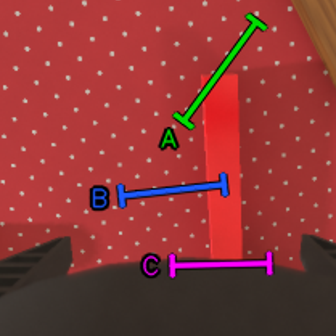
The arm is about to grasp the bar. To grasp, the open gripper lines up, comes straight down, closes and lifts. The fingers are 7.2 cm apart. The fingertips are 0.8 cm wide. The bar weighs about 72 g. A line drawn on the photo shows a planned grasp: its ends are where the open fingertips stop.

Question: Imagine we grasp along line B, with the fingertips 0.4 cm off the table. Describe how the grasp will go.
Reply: A finger hits the bar on the way in.
